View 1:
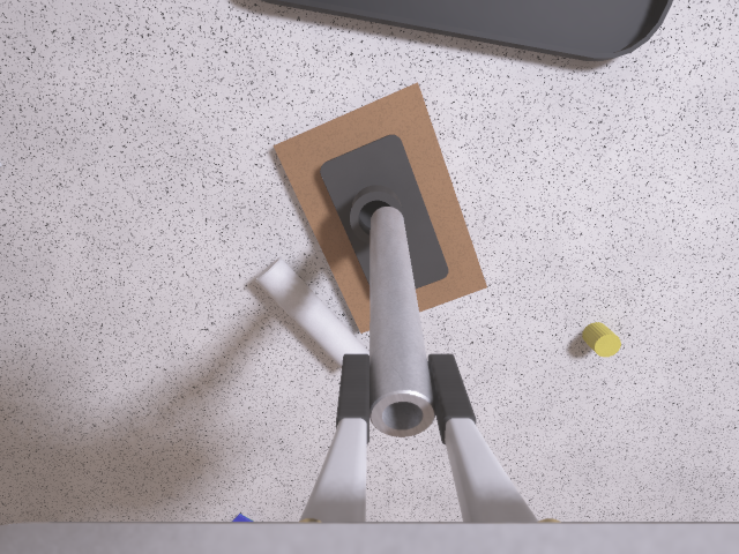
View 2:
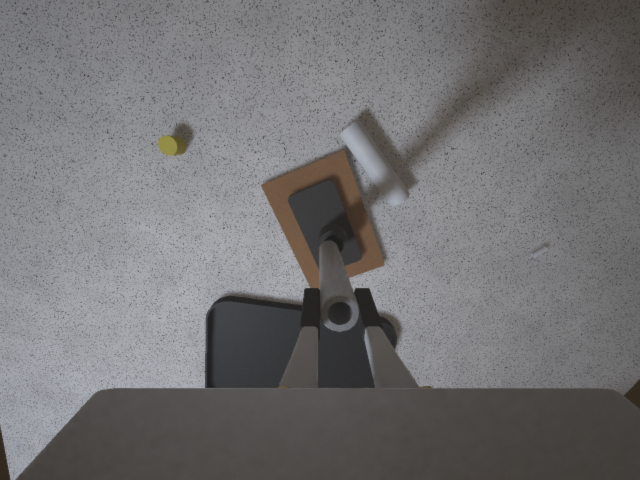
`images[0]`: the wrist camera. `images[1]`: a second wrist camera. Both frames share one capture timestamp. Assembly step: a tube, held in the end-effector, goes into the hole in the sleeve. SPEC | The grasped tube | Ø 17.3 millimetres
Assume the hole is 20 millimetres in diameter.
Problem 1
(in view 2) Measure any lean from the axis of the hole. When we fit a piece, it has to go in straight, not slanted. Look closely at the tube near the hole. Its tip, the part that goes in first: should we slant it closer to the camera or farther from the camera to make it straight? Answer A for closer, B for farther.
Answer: A
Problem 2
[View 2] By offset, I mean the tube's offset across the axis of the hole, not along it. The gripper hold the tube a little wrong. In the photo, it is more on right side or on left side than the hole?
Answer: Left side
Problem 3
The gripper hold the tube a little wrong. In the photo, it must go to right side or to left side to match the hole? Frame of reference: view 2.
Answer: Right side
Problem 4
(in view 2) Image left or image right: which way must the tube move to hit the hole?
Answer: Image right
